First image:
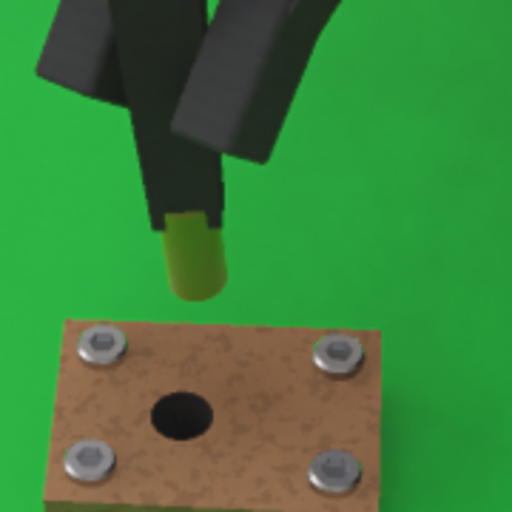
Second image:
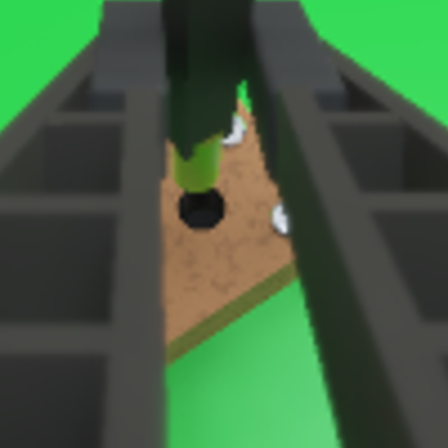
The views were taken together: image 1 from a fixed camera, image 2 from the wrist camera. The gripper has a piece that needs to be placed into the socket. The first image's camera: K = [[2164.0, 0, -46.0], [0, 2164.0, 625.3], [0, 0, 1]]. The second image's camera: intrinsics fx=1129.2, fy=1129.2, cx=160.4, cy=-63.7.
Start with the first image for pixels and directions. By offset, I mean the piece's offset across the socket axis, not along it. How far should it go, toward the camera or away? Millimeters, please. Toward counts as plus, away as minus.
+2.3 mm
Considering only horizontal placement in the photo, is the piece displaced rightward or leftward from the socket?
It's displaced rightward.
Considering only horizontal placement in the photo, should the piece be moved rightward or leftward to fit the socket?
It should be moved leftward.
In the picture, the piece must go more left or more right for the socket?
More left
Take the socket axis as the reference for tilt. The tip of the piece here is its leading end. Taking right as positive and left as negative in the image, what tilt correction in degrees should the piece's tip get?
-6°
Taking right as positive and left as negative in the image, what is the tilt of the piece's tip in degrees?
6°
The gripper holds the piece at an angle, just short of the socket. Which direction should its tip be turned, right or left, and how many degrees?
Left, 6 degrees
